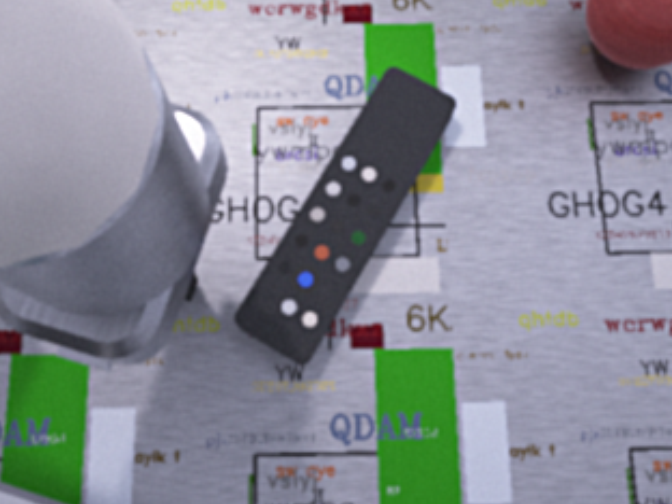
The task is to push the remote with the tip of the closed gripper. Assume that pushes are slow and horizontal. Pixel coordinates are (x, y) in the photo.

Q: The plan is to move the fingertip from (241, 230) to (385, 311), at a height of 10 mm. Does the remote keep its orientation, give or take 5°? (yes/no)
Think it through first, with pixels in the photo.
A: In the photo, it goes mostly right.
The center of mass is at (349, 211).
The push's line passes below the center of mass.
Pushing right, below the center of mass, turns it counterclockwise.
Answer: no
